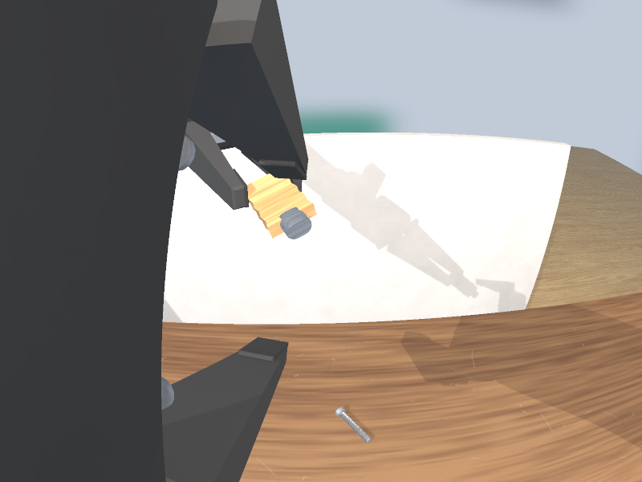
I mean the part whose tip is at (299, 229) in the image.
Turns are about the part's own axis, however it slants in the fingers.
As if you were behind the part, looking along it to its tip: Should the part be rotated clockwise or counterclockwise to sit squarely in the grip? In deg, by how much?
Counterclockwise, 17°
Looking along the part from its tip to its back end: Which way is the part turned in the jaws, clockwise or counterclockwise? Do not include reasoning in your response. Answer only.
Counterclockwise
